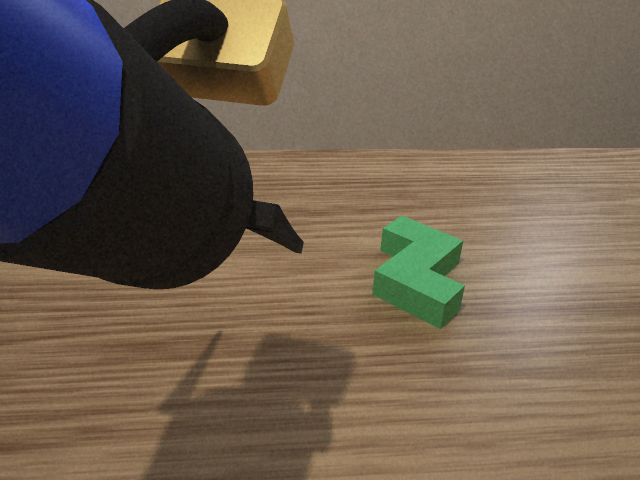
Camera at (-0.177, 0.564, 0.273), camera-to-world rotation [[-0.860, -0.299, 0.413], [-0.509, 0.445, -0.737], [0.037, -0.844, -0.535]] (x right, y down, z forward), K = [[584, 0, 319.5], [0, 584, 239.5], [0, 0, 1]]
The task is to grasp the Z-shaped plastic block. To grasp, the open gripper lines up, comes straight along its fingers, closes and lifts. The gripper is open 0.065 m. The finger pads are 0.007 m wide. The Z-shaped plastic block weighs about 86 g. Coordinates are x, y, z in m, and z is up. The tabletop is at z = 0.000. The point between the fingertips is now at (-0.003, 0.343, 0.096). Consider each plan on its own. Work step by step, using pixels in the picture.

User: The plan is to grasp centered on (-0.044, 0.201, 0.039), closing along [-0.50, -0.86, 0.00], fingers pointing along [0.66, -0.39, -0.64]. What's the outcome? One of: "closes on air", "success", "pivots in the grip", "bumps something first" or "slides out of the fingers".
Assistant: Open fingertips: (364, 245) and (433, 226)
Their height above the table: 0.039 m
Way in: clear.
Between the pads: nothing. They close 0.018 m to the side of it.
Answer: closes on air

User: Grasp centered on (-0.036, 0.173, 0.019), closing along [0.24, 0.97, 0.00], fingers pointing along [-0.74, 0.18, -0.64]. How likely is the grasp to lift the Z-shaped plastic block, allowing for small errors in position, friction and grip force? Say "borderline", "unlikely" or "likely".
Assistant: Open fingertips: (377, 253) and (425, 224)
Their height above the table: 0.019 m
Way in: clear.
The fingers overlap it by 0.010 m from their tips.
Width at the pads: 0.031 m
Once gripped, the pads press on it about 10° from head-on.
Weight: about 86 g
Center of mass: (419, 266)
The pads can hold that.
Answer: likely

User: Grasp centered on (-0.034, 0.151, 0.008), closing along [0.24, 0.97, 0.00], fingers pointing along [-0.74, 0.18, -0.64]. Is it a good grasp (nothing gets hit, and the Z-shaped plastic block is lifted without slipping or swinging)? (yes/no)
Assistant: Open fingertips: (385, 250) and (430, 223)
Their height above the table: 0.008 m
Way in: clear.
The fingers overlap it by 0.019 m from their tips.
Width at the pads: 0.029 m
Once gripped, the pads press on it head-on.
Weight: about 86 g
Center of mass: (419, 266)
The pads can hold that.
Answer: yes
